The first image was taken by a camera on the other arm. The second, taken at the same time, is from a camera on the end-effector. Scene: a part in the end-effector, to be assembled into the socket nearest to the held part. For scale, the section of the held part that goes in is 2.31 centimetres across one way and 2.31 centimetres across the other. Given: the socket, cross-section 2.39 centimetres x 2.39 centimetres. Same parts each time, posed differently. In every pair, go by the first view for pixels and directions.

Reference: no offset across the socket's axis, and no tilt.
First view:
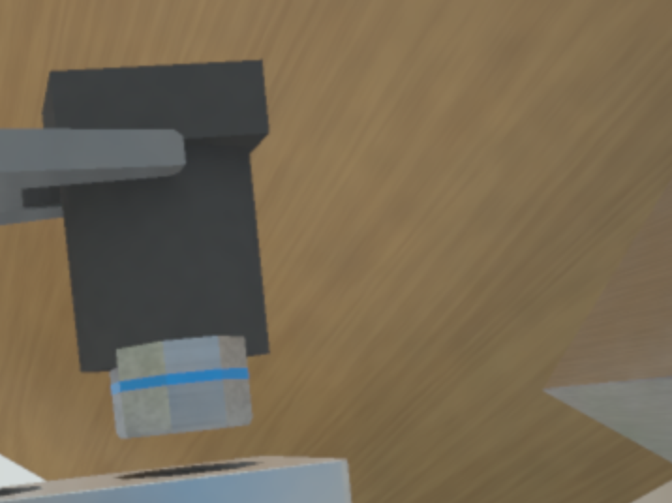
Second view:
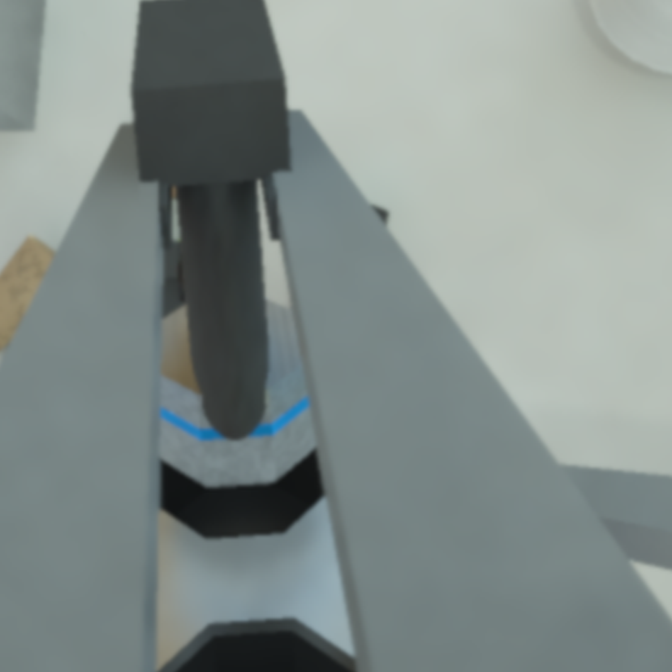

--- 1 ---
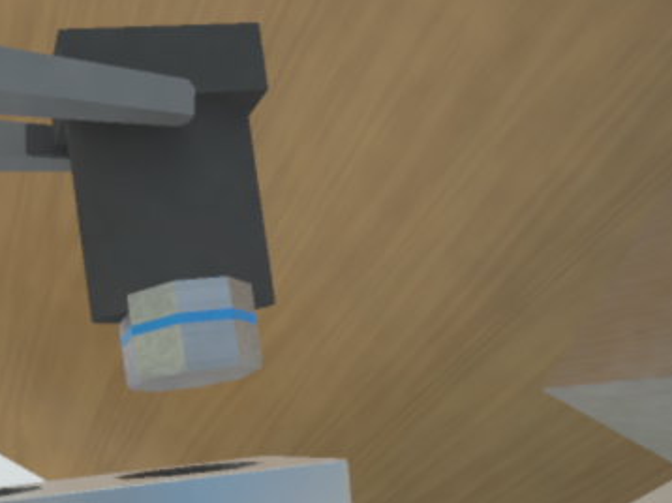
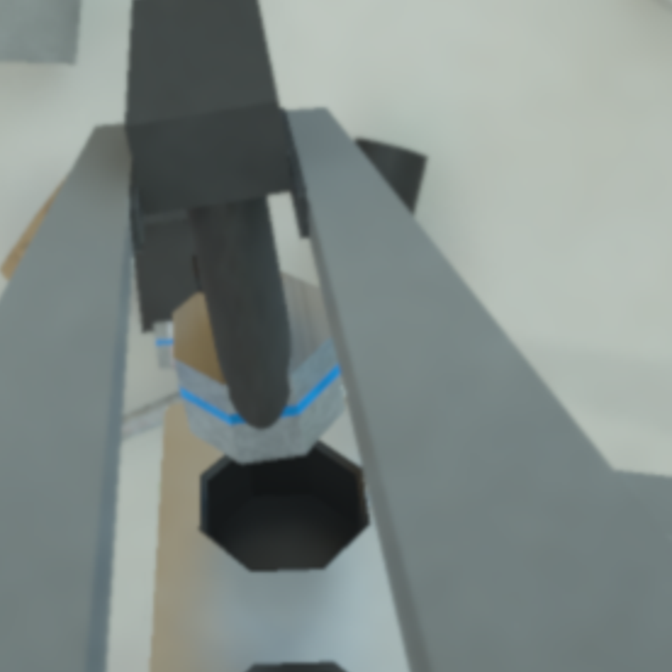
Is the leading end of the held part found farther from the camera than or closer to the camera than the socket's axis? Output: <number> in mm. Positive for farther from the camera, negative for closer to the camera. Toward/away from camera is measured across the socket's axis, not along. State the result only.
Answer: +2.3
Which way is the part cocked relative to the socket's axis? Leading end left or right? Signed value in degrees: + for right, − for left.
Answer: +2

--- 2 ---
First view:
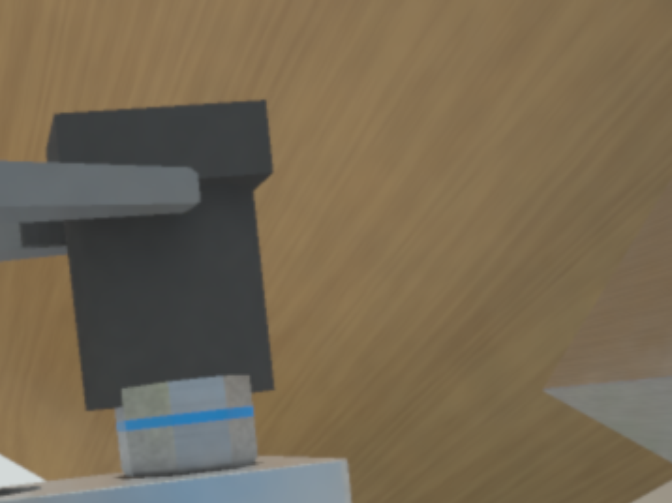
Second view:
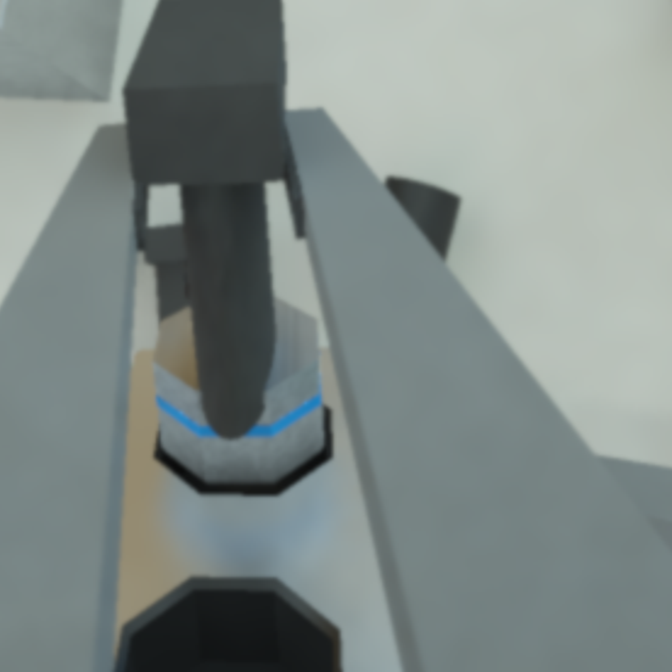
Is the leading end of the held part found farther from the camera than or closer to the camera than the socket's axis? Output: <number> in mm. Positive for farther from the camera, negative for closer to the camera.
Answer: +0.1
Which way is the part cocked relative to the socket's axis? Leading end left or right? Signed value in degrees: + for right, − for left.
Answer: 0

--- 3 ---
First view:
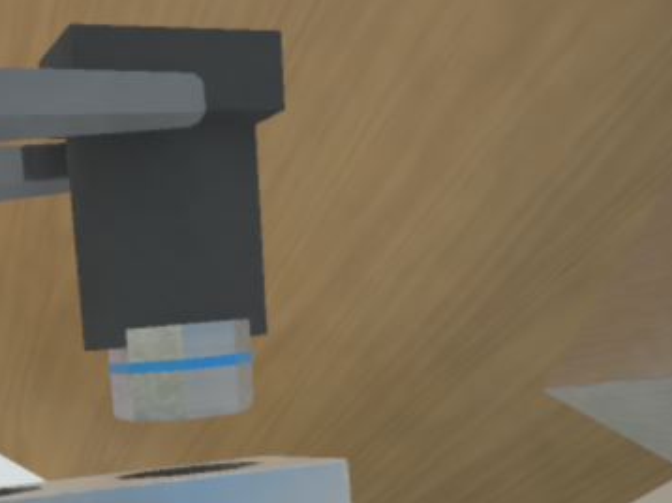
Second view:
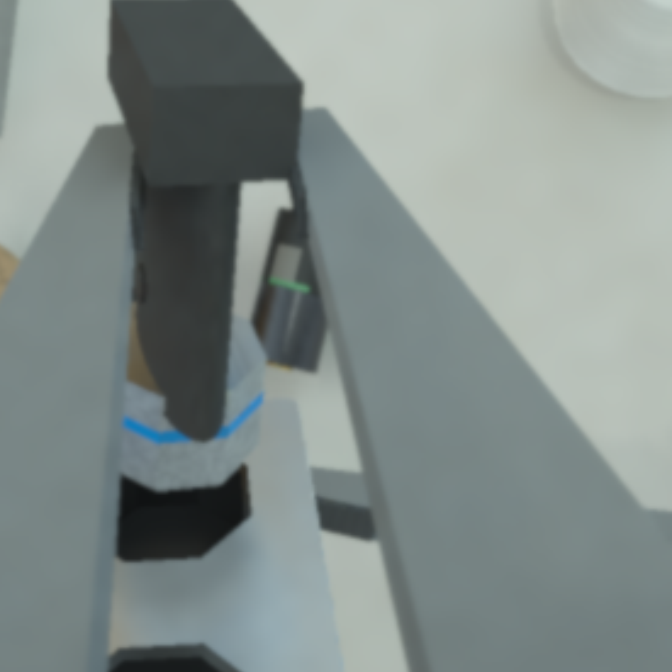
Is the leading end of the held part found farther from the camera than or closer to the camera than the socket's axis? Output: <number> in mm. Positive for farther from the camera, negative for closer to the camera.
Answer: -2.2
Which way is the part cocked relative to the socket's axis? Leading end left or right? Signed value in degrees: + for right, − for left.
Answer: -2

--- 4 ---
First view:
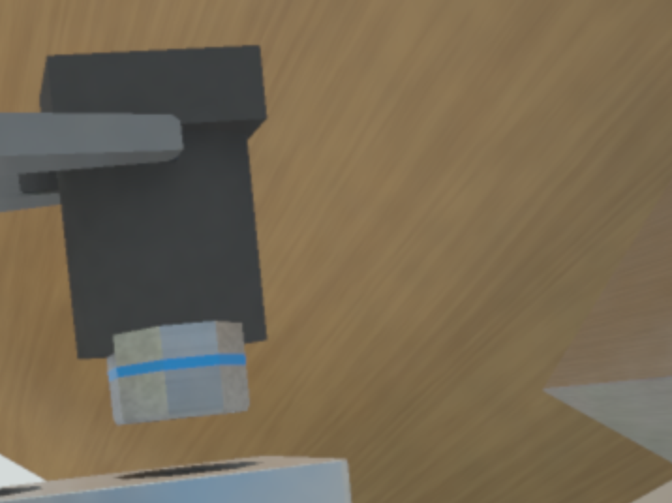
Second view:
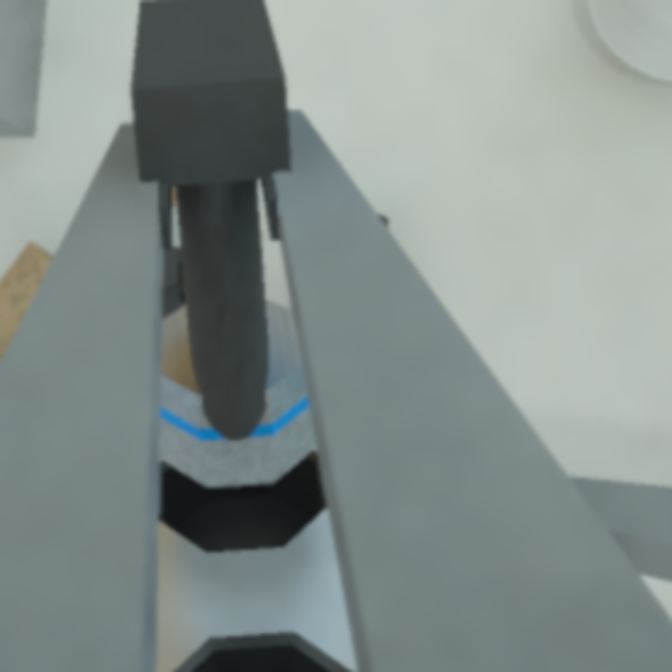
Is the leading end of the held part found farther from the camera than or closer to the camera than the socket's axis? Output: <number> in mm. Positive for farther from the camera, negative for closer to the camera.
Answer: -0.2
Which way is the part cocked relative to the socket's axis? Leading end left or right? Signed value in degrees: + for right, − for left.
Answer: 0

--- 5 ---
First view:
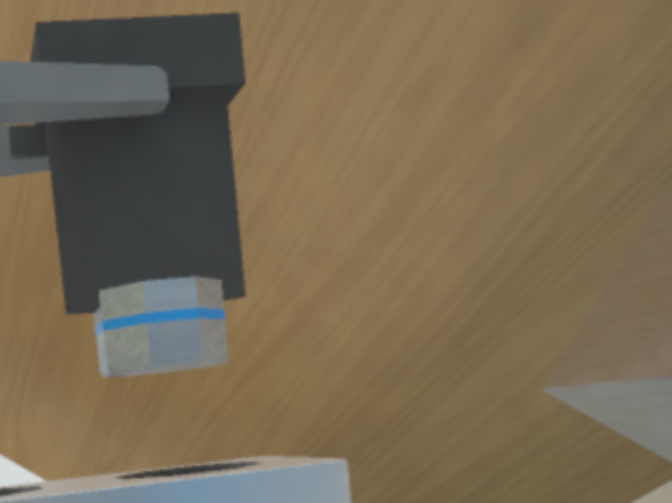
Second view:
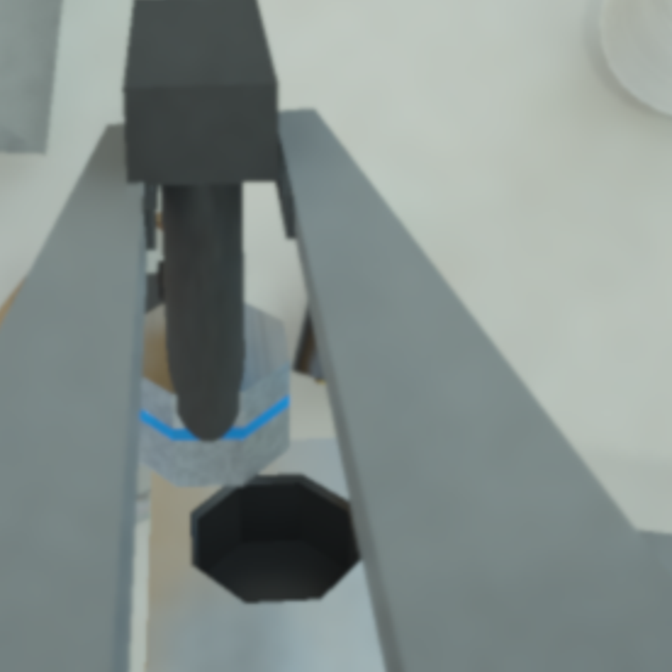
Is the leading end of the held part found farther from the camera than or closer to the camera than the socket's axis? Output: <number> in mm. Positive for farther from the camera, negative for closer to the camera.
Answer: +9.0
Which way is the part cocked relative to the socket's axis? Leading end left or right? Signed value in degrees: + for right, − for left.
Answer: 0
